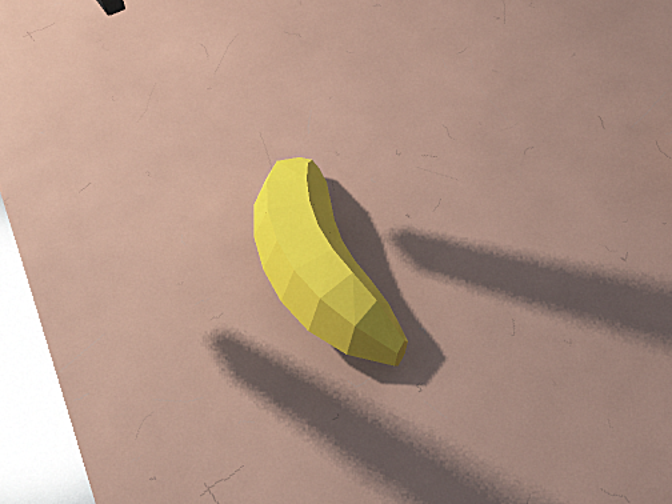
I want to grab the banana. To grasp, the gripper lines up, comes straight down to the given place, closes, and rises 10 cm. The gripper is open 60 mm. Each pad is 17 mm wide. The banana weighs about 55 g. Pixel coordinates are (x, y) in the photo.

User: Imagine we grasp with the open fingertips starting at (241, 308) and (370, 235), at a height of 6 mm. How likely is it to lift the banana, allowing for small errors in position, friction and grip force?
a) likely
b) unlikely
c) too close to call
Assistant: a
